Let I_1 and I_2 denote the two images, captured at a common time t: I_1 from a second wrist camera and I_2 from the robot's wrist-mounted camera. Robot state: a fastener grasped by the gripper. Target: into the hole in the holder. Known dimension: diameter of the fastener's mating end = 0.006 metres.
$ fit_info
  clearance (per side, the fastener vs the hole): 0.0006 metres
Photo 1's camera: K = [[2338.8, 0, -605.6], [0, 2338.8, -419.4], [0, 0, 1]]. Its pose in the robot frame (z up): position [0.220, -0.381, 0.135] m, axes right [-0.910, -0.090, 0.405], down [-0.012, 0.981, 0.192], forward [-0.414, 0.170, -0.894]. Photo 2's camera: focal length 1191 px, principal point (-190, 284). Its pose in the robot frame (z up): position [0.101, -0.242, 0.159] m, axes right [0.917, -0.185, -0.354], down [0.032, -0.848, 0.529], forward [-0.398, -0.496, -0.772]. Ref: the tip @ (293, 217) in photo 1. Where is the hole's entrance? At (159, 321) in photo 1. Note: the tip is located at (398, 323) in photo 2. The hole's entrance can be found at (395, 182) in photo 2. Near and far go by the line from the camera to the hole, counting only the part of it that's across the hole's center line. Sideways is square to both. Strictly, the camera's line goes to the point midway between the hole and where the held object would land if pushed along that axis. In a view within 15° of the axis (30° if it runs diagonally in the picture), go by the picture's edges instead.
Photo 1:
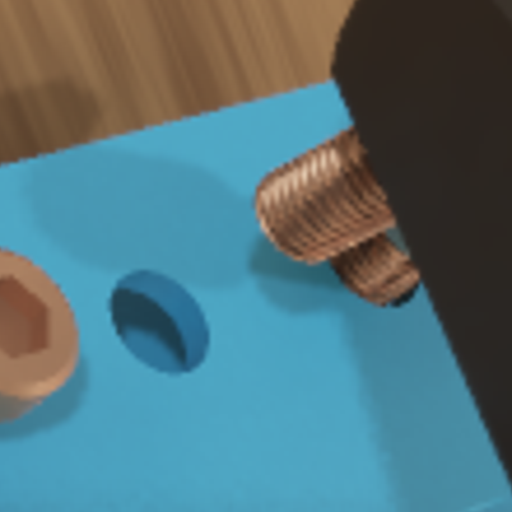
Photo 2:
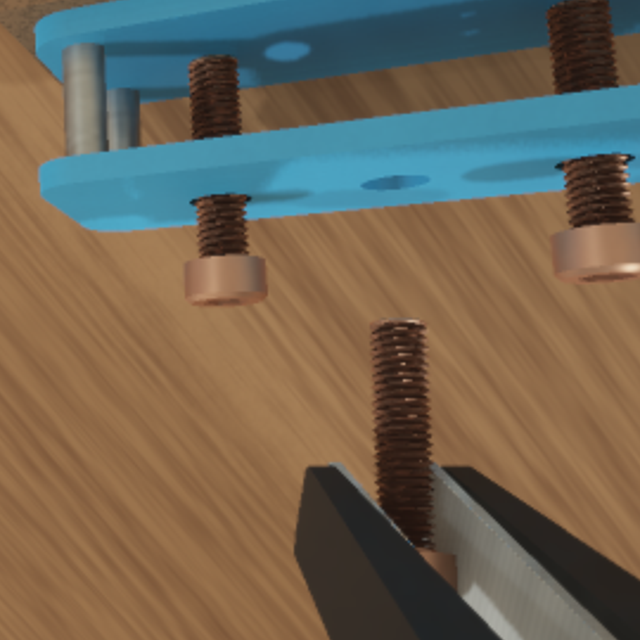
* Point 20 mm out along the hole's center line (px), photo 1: (319, 194)
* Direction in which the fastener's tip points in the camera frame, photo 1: [-0.31, 0.54, 0.78]
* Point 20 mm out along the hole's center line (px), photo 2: (409, 359)
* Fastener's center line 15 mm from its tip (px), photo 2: (403, 458)
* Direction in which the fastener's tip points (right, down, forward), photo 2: [0.08, -0.97, 0.24]
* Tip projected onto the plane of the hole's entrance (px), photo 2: (387, 183)
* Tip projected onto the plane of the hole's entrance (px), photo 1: (168, 316)
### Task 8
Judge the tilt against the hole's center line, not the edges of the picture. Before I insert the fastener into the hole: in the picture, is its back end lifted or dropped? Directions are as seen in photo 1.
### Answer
Dropped
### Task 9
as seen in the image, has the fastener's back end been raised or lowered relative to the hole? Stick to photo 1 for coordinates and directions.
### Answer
it's been lowered.
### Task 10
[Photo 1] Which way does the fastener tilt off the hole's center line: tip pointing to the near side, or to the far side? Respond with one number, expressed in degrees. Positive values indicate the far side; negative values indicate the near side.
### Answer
-0.3
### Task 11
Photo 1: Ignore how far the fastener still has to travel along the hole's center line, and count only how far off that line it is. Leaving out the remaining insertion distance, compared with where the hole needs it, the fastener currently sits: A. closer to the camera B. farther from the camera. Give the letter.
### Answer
B
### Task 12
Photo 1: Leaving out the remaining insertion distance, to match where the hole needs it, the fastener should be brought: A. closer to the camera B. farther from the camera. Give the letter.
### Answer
A
